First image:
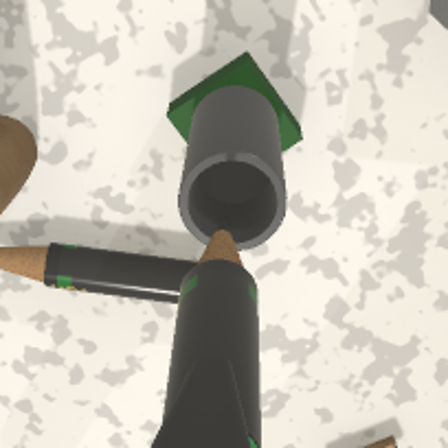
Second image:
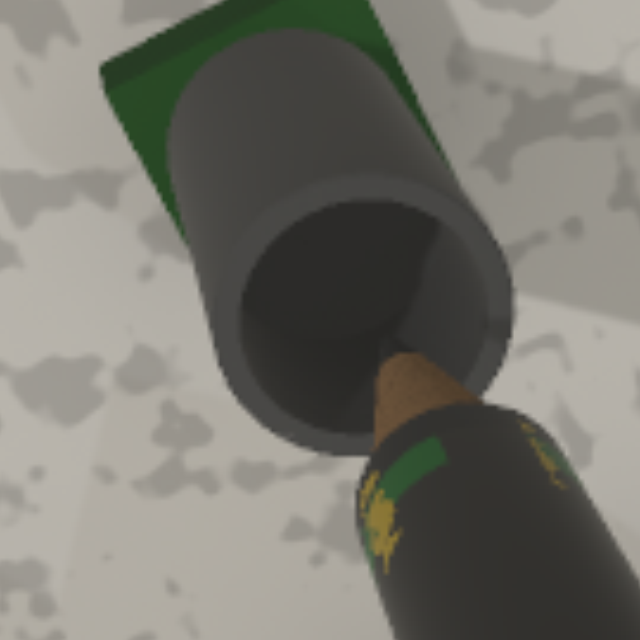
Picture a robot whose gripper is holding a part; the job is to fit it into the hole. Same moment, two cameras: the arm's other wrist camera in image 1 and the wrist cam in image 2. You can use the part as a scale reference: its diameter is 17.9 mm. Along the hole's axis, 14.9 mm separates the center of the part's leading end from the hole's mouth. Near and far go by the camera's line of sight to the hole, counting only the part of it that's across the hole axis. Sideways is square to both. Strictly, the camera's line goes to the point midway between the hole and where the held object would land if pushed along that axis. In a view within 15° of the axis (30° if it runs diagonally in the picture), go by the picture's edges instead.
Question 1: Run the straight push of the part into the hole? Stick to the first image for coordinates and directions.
Yes. It's lined up and straight, so guide it straight in.
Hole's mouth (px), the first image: (232, 202)
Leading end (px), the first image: (222, 223)
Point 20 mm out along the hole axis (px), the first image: (231, 231)
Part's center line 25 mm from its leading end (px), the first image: (220, 264)
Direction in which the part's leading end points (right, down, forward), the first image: [0.02, -0.39, 0.92]
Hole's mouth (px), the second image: (363, 319)
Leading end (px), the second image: (390, 344)
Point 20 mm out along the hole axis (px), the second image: (392, 385)
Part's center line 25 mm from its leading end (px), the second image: (433, 436)
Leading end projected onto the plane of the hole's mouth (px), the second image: (368, 297)
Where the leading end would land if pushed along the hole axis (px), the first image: (224, 202)
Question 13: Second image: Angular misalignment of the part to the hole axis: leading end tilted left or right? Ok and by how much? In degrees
0°
